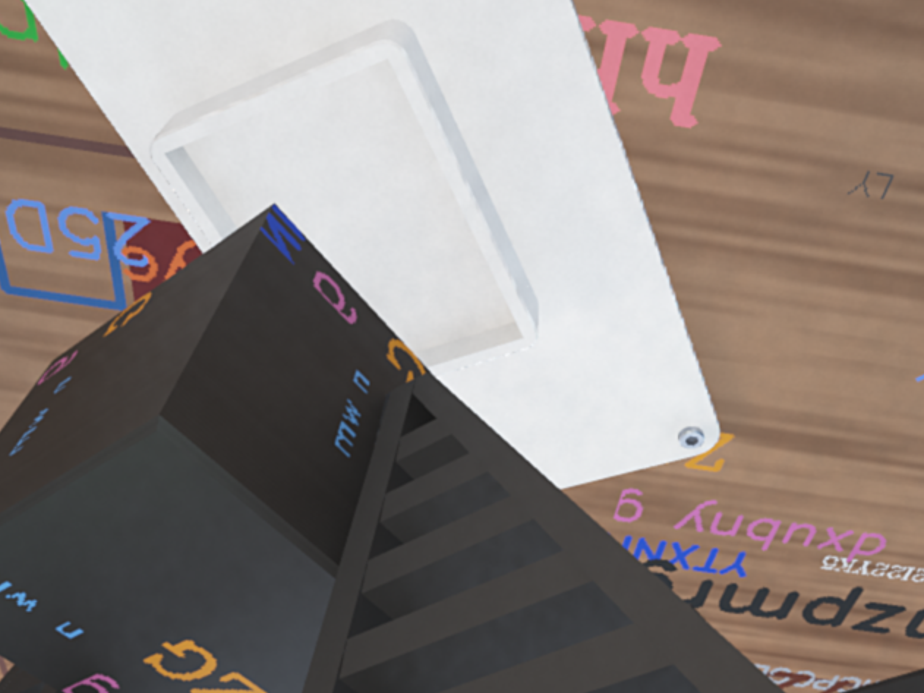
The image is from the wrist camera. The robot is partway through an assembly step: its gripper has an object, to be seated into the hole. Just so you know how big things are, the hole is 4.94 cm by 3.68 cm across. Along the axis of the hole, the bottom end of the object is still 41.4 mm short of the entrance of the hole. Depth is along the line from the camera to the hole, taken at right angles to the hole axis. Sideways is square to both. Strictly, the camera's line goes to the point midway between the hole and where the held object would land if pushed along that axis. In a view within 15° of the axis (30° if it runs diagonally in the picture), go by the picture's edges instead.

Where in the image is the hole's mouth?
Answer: (355, 251)
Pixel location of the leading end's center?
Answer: (310, 427)
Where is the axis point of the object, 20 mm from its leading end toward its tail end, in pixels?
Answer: (267, 559)
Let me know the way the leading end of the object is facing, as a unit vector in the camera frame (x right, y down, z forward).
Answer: [0.07, -0.62, 0.78]
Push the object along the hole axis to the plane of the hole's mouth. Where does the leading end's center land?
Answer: (368, 248)
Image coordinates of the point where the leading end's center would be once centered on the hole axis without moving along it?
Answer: (294, 430)
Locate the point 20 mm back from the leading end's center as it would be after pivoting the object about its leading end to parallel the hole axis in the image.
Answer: (268, 560)
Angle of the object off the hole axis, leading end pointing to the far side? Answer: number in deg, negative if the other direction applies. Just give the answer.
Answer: 0
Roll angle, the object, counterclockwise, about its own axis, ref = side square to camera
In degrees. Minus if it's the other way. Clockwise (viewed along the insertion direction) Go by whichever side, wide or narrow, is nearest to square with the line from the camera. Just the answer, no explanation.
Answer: -34
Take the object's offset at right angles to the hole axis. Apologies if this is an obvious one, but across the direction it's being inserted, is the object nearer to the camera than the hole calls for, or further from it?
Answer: nearer
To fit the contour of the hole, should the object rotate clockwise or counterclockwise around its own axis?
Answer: Clockwise
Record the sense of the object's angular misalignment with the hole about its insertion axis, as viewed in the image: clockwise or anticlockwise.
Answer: anticlockwise
